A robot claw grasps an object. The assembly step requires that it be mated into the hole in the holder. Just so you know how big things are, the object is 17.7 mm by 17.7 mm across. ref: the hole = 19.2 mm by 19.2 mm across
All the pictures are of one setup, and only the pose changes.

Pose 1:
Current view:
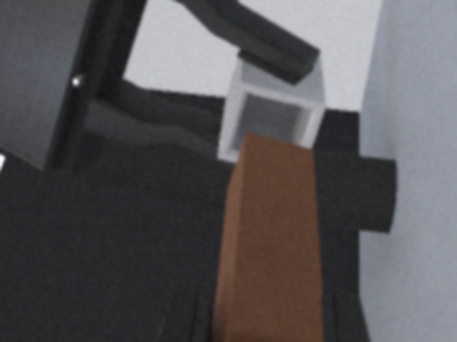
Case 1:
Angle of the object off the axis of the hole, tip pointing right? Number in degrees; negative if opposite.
0
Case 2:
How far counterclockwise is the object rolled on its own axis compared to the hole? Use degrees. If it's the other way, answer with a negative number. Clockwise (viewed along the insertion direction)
-1
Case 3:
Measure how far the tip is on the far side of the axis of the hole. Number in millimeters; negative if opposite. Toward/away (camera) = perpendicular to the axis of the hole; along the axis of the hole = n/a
-1.9
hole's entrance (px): [271, 131]
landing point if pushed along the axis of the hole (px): [271, 125]

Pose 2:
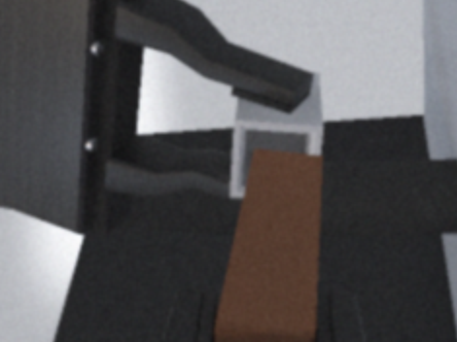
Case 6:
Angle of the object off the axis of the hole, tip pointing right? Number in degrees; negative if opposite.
3
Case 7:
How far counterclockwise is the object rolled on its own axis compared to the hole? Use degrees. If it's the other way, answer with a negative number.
0
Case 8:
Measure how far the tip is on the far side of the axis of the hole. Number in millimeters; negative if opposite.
-6.7
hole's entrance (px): [275, 162]
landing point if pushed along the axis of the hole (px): [286, 142]

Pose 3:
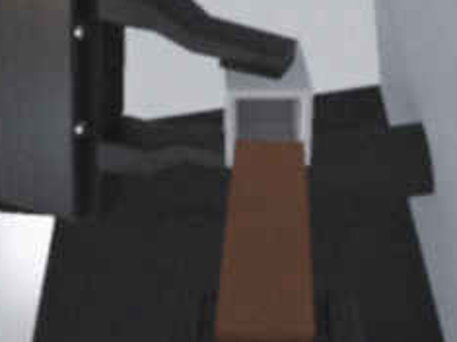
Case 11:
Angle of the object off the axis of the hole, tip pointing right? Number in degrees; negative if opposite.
4
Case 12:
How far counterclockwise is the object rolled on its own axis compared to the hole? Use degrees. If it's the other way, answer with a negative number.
0
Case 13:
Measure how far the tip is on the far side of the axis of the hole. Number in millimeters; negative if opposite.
-4.7
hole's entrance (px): [268, 128]
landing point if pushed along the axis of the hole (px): [262, 115]

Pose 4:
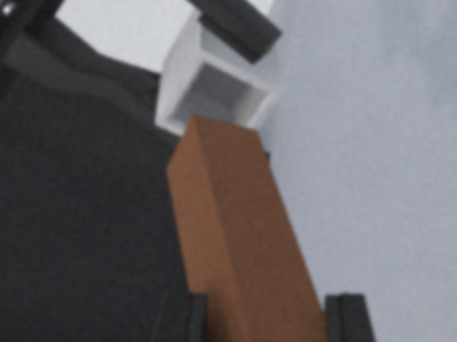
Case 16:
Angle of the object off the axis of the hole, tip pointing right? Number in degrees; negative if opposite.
-9
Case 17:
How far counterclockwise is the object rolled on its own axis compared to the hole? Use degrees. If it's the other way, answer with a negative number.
7
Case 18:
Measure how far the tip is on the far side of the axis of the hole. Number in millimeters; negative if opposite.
3.8
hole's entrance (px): [219, 107]
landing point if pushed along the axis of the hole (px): [211, 120]
